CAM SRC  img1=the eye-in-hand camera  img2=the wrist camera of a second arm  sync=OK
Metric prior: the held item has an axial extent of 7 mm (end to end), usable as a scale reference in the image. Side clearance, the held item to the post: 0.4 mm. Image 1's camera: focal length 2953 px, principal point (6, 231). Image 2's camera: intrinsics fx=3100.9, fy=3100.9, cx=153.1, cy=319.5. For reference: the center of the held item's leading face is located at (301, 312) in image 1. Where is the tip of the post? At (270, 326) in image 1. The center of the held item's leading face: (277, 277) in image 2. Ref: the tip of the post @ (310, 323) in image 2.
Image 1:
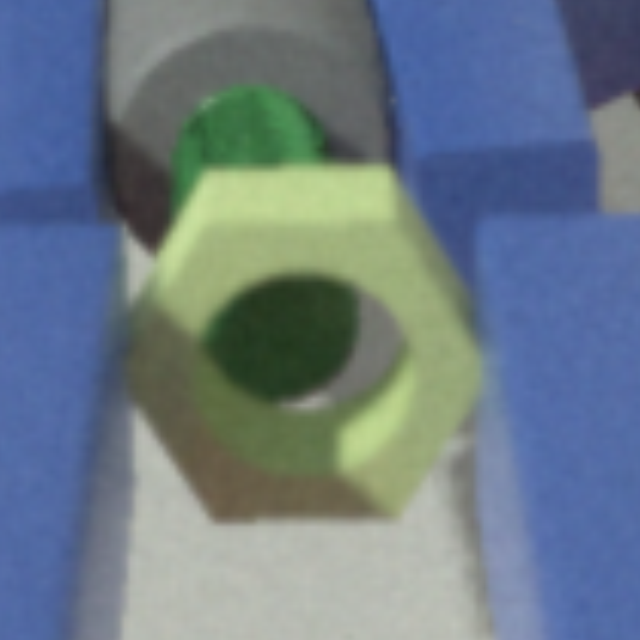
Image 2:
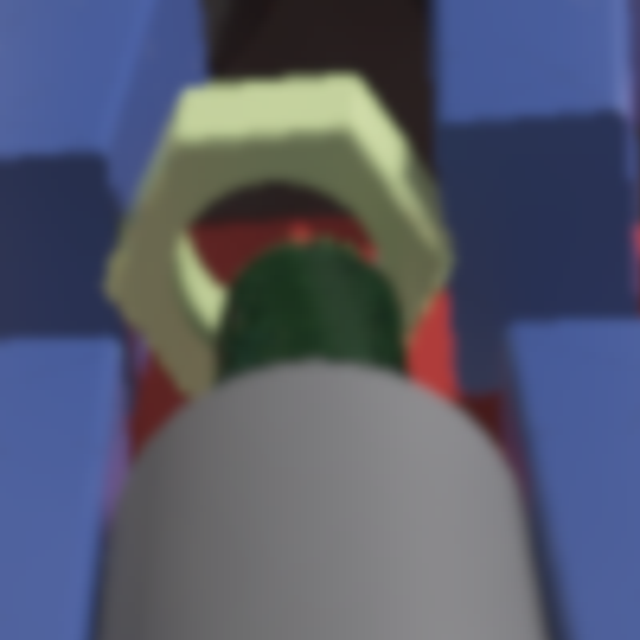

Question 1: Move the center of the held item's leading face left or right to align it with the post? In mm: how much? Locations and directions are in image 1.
1 mm left
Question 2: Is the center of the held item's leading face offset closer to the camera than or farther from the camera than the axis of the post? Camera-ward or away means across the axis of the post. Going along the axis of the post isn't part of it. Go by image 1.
closer
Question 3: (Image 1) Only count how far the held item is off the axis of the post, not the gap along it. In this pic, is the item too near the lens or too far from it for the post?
Too near
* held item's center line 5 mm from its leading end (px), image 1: (301, 357)
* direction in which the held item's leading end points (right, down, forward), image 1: [0.09, -0.34, 0.94]
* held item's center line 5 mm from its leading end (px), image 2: (281, 235)
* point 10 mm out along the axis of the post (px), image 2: (307, 242)
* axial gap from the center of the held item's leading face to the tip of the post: 2 mm
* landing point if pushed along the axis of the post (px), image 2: (277, 294)
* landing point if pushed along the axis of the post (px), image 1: (298, 294)
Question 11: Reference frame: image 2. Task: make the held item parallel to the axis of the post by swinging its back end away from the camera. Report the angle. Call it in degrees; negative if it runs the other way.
1.2
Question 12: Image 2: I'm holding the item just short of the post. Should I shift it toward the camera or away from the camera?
I should shift it away from the camera.
